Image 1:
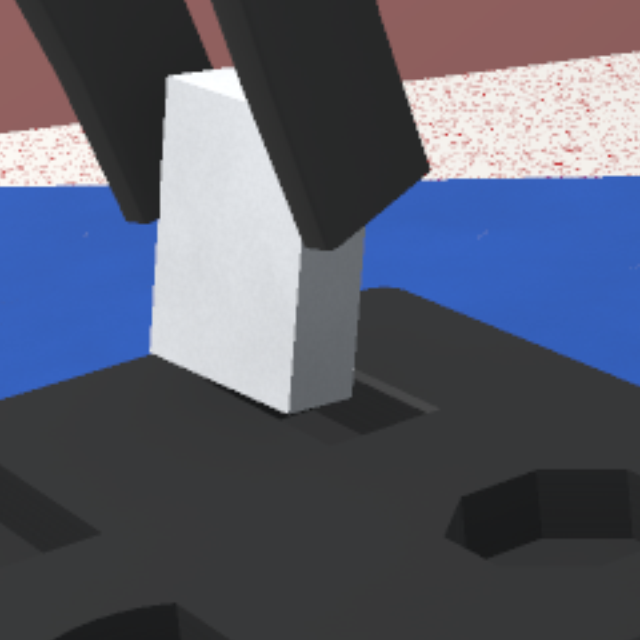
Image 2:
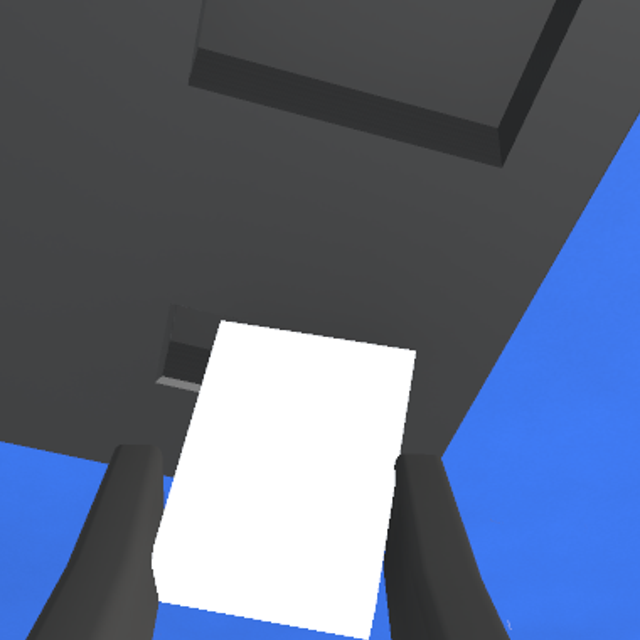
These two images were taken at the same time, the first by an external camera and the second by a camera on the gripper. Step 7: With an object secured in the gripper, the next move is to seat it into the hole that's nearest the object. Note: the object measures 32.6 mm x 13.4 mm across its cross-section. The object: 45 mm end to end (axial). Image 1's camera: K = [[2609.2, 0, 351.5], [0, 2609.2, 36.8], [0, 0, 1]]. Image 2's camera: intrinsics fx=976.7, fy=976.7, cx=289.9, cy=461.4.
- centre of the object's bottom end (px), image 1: (249, 374)
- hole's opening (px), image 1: (318, 393)
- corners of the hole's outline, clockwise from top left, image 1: (211, 379), (305, 349), (431, 409), (332, 442)
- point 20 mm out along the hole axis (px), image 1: (304, 273)
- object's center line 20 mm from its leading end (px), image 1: (257, 252)
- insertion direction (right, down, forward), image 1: [0.10, 0.97, 0.23]
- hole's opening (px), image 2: (270, 369)
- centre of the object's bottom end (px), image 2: (316, 360)
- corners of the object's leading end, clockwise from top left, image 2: (220, 320), (415, 350), (406, 398), (224, 369)
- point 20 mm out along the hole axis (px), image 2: (259, 454)
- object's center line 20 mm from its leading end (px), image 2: (294, 458)
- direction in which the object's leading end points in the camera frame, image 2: [0.19, -0.83, 0.52]
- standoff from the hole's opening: 3.9 mm
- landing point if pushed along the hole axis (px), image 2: (317, 344)
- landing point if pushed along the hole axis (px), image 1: (251, 397)

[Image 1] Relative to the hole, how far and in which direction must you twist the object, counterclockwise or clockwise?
Twist it 12° clockwise.

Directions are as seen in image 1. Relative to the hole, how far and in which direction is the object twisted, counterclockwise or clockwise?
It's twisted 12° counterclockwise.

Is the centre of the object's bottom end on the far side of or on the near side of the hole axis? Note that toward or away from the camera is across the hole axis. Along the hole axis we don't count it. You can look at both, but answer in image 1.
far side

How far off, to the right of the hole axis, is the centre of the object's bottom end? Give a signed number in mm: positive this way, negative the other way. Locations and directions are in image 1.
-10.4

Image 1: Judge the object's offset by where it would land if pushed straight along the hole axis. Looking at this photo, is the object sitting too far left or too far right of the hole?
It's sitting too far left.

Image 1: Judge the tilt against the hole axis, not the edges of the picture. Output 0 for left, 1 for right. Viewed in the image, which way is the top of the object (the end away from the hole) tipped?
1

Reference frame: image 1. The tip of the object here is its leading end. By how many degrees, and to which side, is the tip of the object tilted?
10° to the left

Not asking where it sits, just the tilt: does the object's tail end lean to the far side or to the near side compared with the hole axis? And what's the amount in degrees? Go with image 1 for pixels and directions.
0°
